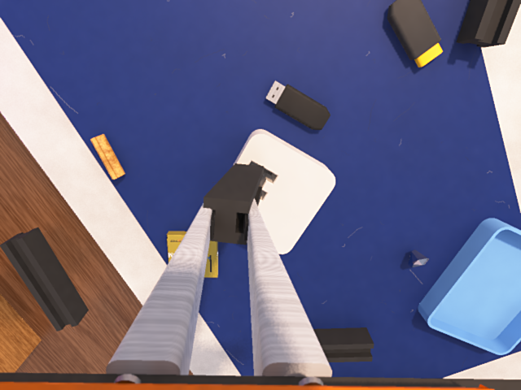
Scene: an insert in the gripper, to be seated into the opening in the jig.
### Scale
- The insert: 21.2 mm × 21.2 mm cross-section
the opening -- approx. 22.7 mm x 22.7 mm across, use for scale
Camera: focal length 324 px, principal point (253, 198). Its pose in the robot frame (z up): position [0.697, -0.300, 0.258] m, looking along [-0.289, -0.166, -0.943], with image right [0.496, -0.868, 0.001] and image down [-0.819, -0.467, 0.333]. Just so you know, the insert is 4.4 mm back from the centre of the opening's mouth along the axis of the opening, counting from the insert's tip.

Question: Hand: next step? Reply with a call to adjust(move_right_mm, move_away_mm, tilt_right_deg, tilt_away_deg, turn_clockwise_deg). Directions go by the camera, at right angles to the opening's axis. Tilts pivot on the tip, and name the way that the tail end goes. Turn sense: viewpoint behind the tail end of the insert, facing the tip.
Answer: adjust(6.1, 3.2, 6, 4, 26)
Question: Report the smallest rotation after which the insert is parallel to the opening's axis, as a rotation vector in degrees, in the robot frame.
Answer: [7, 0, 0]
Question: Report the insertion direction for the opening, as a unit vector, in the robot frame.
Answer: [0.00, 0.00, -1.00]
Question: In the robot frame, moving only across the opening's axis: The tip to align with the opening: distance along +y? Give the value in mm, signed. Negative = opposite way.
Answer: -6.9
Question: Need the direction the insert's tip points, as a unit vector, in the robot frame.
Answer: [0.00, -0.12, -0.99]
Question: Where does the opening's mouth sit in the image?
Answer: (256, 181)
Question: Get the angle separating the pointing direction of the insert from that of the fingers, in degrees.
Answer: 10
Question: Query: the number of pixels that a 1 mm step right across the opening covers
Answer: 1.3
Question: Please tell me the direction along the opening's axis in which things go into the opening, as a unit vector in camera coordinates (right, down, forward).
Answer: [0.00, -0.33, 0.94]
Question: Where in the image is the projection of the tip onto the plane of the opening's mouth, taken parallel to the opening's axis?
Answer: (248, 177)
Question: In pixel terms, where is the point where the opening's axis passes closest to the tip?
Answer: (256, 183)
